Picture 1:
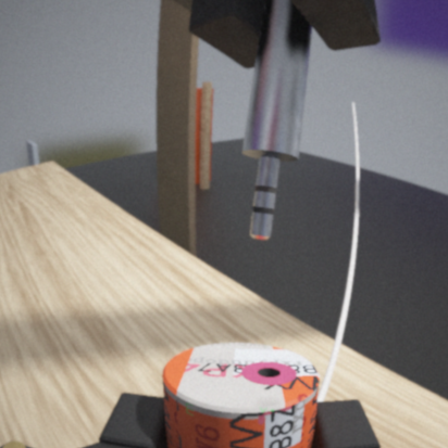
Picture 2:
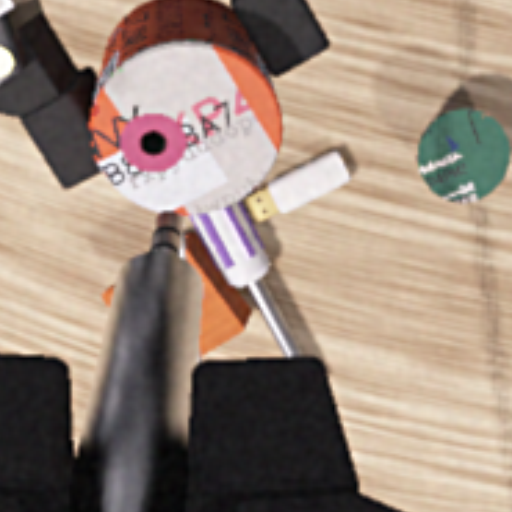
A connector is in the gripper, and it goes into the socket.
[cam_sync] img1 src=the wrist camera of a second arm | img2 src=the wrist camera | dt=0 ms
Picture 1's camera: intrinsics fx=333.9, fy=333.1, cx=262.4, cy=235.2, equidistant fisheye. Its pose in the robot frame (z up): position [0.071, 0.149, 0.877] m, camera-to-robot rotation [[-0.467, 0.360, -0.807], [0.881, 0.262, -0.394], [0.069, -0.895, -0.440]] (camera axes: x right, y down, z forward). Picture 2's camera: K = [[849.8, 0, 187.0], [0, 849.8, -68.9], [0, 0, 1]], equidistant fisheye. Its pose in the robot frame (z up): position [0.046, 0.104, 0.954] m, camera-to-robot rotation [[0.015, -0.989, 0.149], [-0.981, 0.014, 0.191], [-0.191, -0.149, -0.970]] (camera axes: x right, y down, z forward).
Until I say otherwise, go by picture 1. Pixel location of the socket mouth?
(269, 372)

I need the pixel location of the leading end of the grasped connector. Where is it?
(259, 238)

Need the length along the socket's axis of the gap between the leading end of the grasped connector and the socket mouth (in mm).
24.3 mm

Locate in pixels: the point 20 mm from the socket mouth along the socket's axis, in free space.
(274, 264)

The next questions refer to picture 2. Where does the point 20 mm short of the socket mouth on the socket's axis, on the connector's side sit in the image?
(151, 210)

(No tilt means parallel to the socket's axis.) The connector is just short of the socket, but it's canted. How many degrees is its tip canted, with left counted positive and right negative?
-5°

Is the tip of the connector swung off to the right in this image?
Yes.

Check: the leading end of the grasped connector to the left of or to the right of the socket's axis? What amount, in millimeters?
right, 2.3 mm

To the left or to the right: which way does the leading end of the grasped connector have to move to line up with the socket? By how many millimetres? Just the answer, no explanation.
left, 2.3 mm

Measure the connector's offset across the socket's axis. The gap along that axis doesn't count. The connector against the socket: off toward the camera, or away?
toward the camera

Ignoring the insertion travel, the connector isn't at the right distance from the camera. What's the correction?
Move it farther from the camera.

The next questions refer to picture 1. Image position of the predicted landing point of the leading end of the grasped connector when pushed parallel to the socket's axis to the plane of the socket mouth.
(254, 372)

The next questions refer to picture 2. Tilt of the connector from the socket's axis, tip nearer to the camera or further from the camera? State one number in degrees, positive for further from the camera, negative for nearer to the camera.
-1

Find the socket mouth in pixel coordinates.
(153, 143)

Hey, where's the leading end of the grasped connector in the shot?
(169, 219)

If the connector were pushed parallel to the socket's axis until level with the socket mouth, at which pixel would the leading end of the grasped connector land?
(168, 135)

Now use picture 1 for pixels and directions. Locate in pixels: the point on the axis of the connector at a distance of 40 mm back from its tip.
(287, 25)

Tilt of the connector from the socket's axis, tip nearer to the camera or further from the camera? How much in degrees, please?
further, 1°
